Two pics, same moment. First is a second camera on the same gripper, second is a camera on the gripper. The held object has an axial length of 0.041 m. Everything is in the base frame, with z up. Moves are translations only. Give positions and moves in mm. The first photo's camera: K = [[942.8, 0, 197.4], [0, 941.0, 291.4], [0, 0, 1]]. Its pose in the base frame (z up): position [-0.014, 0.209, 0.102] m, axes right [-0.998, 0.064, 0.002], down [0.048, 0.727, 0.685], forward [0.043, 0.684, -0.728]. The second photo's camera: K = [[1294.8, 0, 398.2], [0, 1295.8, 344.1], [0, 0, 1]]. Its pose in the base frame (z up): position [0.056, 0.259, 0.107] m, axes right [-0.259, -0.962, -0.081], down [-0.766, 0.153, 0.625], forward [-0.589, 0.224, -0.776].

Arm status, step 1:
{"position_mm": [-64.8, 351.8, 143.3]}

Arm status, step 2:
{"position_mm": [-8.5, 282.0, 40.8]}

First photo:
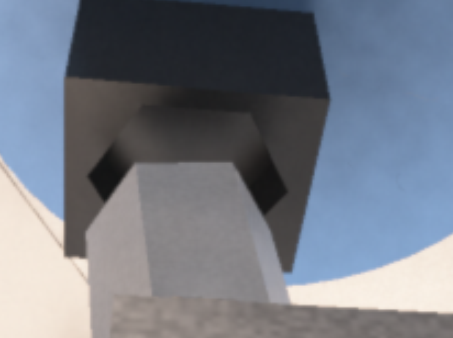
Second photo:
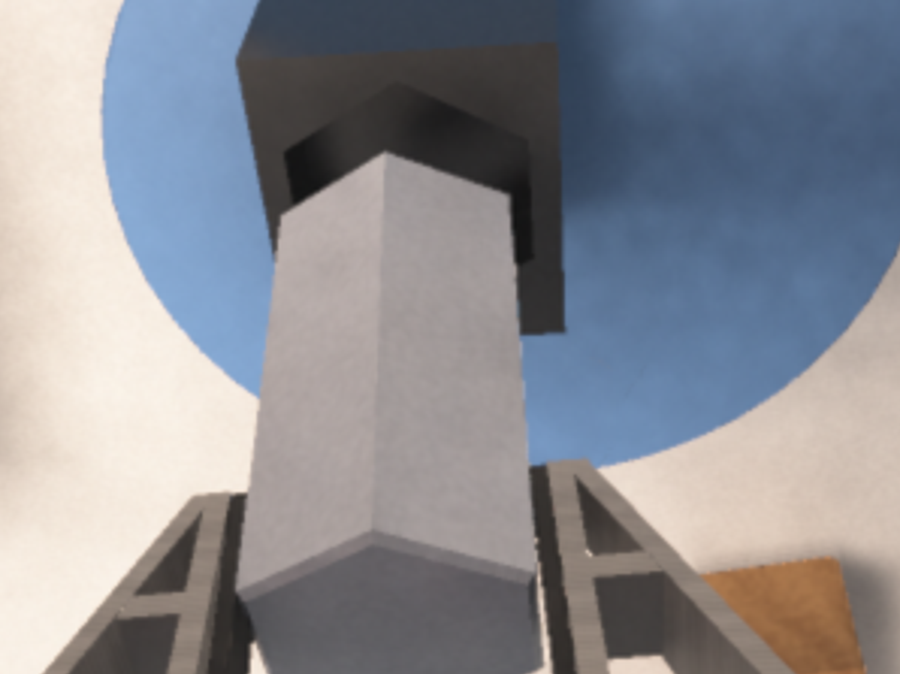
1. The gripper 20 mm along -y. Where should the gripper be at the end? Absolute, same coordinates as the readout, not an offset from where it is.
[-8.5, 262.0, 40.8]
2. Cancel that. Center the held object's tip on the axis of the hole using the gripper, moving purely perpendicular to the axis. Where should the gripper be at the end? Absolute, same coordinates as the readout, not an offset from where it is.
[-9.6, 282.2, 40.8]
